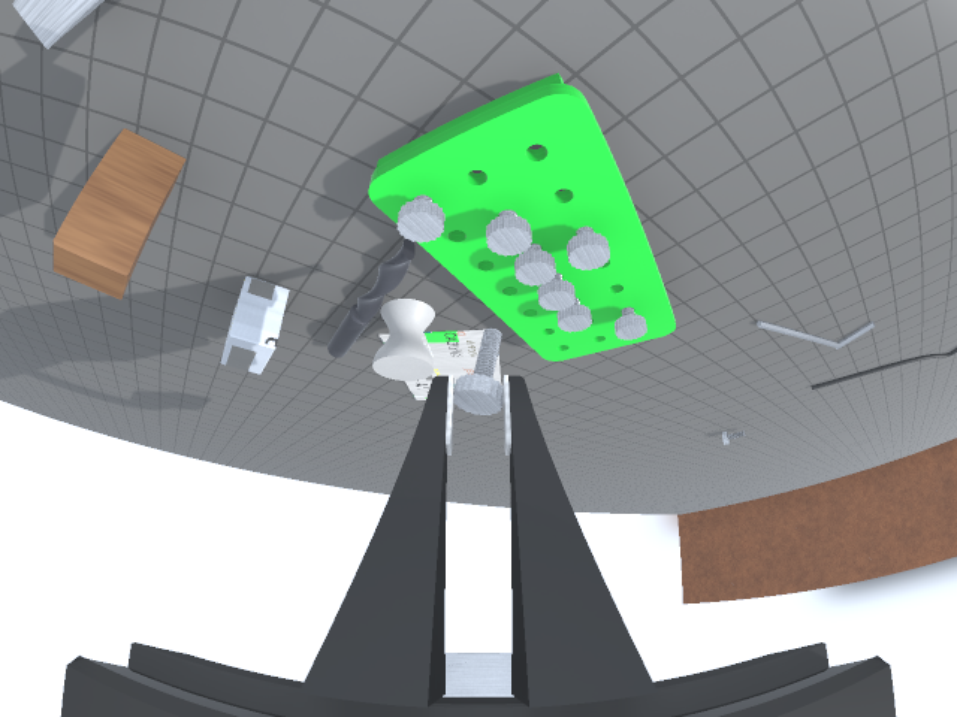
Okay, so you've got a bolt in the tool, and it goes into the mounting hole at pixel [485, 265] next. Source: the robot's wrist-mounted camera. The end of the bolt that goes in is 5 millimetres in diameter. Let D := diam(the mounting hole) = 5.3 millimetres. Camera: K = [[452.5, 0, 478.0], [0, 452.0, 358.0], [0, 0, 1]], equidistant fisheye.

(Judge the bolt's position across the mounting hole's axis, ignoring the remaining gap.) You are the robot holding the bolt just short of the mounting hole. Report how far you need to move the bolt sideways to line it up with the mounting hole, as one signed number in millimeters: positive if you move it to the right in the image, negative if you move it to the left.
-1.7 mm

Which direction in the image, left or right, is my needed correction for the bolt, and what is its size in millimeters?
Left, 1.7 mm

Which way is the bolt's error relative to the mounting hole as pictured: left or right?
Right

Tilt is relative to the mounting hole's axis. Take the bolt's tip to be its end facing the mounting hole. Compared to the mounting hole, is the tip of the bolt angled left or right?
Right.

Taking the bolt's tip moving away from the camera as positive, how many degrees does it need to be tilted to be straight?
-9°

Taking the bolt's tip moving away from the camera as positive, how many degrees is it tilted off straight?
9°

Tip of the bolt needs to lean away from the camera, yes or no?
No

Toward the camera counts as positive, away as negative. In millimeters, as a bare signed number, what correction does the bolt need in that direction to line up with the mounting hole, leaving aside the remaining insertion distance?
-11.0

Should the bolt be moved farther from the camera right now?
Yes
